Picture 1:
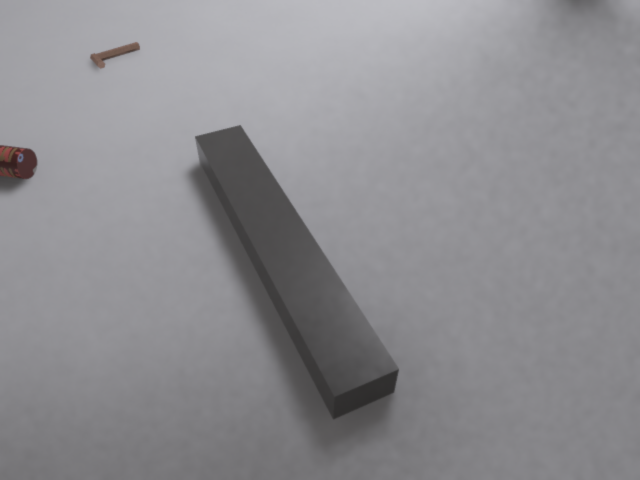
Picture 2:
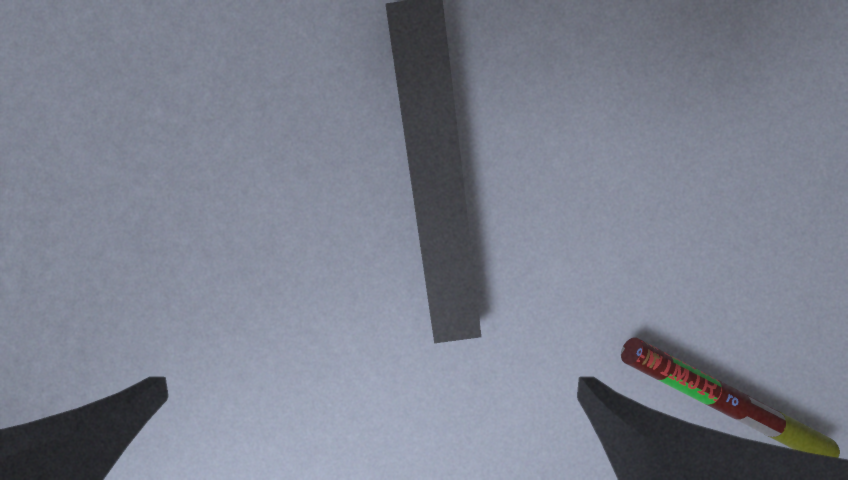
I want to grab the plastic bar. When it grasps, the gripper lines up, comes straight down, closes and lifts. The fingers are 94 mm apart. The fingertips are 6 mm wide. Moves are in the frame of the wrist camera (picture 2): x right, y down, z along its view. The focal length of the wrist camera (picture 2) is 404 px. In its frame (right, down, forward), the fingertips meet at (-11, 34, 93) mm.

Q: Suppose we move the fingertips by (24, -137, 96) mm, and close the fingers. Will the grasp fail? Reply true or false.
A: false

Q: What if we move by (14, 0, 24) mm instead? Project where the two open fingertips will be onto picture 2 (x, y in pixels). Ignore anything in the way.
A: (269, 356) and (594, 356)

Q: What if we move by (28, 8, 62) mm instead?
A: (344, 347) and (589, 348)
